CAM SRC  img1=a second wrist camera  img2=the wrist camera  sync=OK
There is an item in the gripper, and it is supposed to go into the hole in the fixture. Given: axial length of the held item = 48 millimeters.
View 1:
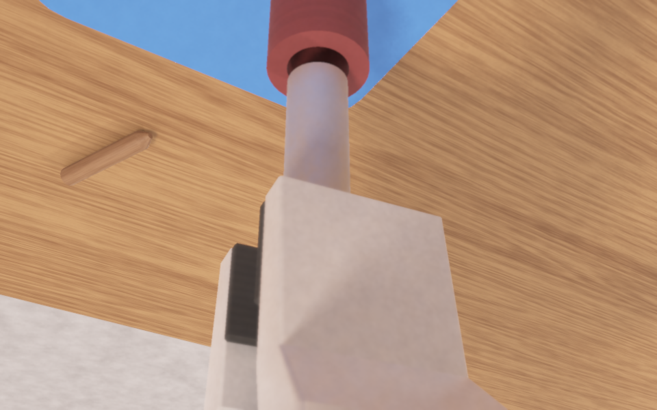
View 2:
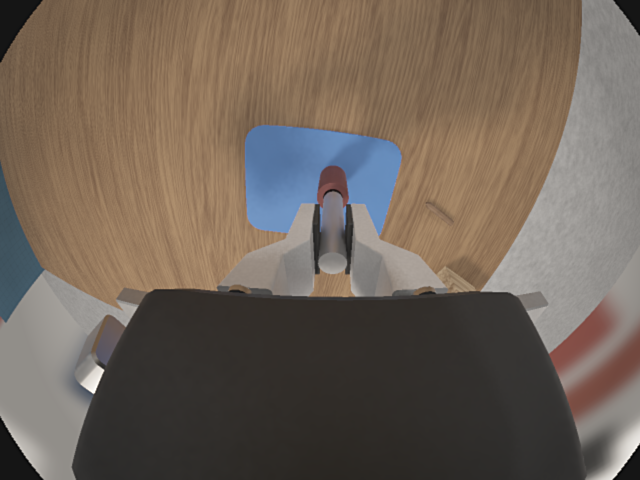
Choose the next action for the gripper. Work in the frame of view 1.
It's lined up and straight, so push it straight in.

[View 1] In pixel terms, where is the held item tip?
(317, 83)

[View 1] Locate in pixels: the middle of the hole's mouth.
(318, 69)

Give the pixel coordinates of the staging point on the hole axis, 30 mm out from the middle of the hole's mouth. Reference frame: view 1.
(316, 227)

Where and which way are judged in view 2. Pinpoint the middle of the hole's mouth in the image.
(332, 197)

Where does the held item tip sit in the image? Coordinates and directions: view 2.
(333, 200)

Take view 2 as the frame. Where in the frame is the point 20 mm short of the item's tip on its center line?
(332, 220)

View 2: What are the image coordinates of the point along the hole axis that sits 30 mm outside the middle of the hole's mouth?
(332, 229)

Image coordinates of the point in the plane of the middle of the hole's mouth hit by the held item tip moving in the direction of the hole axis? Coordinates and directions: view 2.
(333, 197)

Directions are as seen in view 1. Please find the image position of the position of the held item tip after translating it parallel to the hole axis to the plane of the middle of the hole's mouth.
(317, 70)

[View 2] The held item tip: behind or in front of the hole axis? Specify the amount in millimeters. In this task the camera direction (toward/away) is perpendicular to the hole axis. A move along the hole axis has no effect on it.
0.0 mm

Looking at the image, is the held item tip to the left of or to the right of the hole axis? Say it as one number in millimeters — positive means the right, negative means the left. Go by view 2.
0.1
